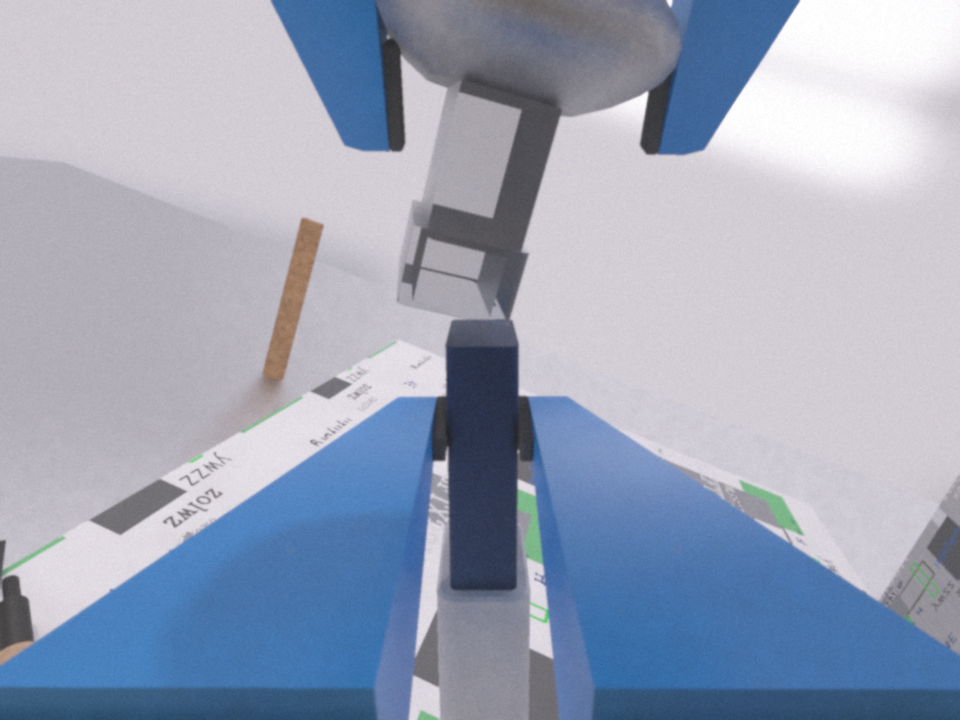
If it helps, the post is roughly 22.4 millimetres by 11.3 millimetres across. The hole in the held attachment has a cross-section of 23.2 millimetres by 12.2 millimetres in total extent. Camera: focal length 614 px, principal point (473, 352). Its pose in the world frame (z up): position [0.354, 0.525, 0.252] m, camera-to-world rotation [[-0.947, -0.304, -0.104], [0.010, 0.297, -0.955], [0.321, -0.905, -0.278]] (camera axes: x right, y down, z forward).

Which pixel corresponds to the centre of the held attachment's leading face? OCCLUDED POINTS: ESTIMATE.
(447, 291)

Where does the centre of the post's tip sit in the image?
(482, 331)

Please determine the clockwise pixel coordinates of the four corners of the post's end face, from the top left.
(451, 319), (512, 319), (519, 346), (444, 346)

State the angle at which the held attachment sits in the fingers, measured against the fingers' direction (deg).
20°

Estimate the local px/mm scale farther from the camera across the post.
1.2

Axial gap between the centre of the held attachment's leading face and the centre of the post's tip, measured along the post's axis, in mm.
7 mm

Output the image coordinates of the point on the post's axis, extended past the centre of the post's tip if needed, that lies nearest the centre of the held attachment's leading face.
(481, 291)

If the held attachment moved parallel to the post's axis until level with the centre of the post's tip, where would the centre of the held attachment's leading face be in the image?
(448, 331)

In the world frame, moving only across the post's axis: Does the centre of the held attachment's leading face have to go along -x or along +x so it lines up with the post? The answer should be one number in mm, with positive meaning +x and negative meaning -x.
-5

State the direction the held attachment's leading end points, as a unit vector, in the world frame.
[-0.07, -0.05, -1.00]

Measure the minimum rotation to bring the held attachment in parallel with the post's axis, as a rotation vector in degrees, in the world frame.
[6, 15, -1]

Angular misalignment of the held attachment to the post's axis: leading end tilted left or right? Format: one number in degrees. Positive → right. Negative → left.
-15

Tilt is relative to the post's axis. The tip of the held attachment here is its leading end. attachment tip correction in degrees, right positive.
15

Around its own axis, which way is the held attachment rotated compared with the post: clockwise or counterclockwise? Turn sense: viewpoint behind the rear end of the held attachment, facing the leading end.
counterclockwise

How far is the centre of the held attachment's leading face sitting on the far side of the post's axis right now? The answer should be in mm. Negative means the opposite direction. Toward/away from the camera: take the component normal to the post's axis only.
0

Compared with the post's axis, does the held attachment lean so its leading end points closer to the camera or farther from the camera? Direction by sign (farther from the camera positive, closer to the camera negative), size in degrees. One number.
+6

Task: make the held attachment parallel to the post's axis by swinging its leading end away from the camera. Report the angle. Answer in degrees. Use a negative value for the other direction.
-6

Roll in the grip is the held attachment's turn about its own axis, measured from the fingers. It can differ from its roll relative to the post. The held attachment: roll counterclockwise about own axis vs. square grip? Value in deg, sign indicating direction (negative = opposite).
+7
